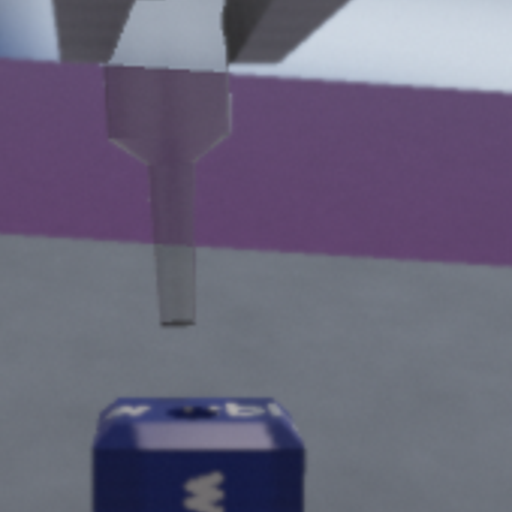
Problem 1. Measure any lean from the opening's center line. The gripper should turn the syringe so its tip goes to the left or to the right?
So the tip goes to the left.
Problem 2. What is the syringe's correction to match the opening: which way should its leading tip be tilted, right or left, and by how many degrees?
Left, 3 degrees
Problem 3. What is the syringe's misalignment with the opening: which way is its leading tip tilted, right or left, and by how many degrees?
Right, 3 degrees
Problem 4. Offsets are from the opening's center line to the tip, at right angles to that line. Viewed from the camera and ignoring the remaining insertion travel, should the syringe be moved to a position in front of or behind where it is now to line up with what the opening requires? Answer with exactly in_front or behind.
in_front
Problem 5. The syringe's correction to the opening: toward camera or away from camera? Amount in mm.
Toward camera, 4 mm.
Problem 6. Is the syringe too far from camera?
Yes
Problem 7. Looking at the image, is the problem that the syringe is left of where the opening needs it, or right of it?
It's left of it.
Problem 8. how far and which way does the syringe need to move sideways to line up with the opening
2 mm right
